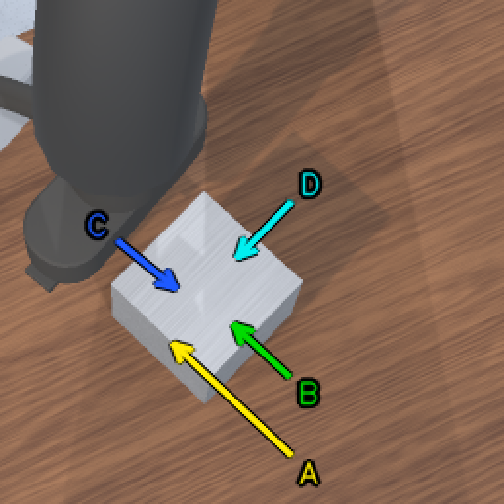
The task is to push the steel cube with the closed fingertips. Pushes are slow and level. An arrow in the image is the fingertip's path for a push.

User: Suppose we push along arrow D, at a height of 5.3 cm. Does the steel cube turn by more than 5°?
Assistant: No
